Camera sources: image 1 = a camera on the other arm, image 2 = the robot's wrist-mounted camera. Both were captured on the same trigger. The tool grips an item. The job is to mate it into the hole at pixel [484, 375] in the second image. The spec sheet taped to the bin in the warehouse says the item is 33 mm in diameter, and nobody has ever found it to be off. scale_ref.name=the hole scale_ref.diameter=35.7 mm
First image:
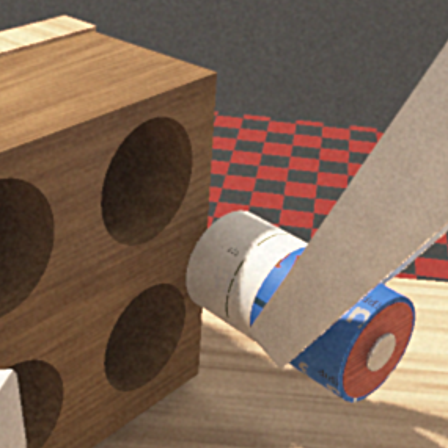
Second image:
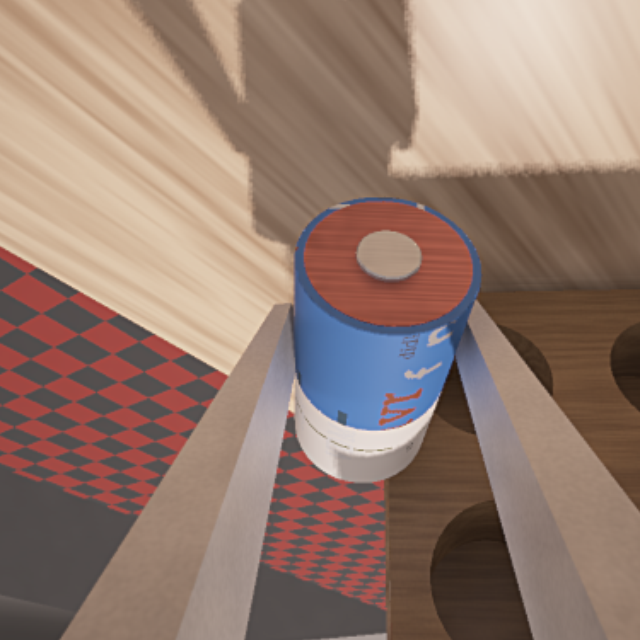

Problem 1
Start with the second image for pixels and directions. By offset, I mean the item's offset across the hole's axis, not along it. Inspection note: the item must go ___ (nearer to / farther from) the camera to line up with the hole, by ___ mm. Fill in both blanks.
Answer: Farther from, 18 mm

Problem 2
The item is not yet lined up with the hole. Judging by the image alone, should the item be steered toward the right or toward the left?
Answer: Toward the right

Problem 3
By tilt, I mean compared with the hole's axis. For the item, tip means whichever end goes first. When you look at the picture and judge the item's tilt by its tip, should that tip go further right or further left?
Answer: The tip should go further right.

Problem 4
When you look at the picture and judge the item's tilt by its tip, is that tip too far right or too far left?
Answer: The tip is too far left.
